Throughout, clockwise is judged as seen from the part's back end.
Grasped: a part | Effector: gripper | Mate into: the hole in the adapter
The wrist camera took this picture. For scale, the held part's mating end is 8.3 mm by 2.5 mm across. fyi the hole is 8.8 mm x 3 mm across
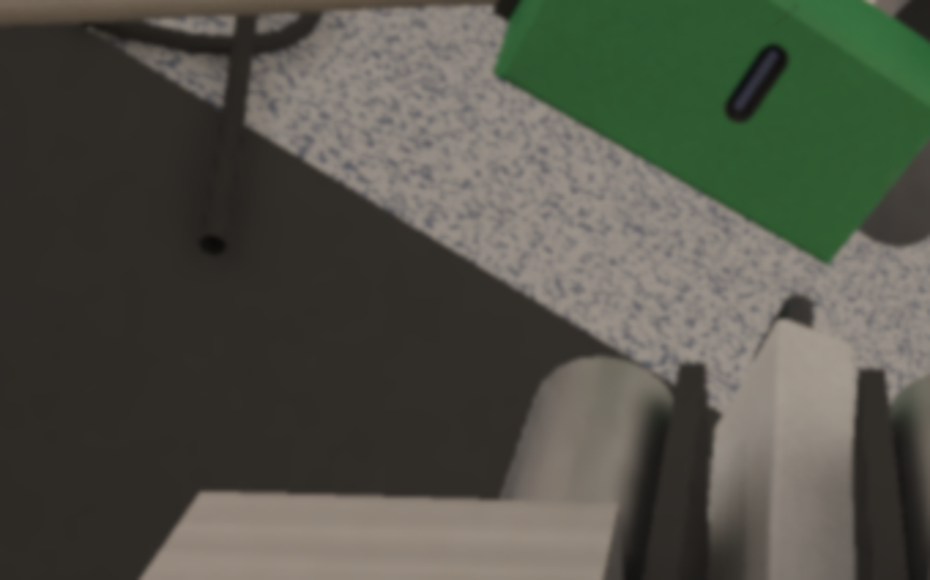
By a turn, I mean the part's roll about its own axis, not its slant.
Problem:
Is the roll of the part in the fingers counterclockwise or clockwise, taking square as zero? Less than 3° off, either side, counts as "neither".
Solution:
Clockwise
